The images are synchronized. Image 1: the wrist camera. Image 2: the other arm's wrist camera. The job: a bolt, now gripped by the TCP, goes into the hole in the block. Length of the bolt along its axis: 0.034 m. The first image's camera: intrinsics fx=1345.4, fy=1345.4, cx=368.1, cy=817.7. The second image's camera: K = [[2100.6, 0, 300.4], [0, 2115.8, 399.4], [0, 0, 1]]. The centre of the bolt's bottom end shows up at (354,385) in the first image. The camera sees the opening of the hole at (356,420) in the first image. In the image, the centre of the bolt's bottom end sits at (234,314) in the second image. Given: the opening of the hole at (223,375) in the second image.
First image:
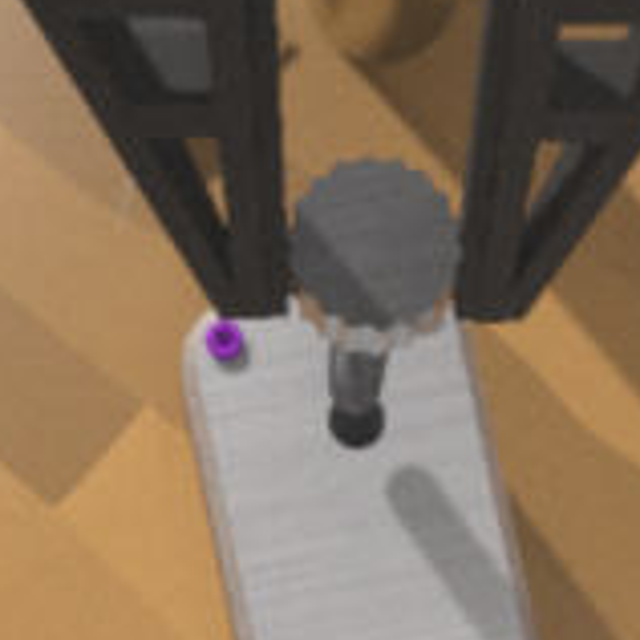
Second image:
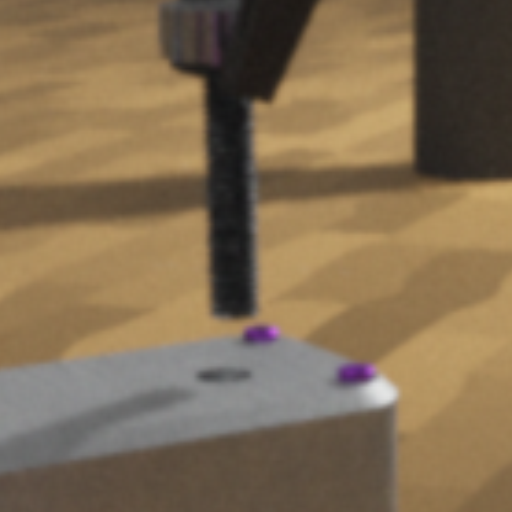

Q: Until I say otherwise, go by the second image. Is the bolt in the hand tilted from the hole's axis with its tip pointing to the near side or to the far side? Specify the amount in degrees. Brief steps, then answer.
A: If it were straight, the bolt would be seen about 77° from end-on
It's seen about 75° from end-on
Its top leans 77 - 75 = 2° to the near side, so its tip points to the far side
So: Far side, 2°

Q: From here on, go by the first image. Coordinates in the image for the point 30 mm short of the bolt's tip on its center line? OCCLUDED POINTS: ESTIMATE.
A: (372,263)

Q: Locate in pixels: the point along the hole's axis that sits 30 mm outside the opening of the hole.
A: (362,310)

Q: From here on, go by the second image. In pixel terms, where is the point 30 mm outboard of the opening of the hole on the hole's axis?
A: (216,103)

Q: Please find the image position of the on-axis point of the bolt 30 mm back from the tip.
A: (226,40)

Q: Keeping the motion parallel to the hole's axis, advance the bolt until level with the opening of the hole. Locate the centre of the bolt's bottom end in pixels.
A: (236,373)

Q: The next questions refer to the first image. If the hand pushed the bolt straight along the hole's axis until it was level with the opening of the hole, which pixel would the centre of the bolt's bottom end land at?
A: (353,406)

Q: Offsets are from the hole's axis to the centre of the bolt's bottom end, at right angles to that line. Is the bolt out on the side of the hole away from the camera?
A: Yes

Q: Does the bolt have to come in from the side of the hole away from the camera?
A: Yes
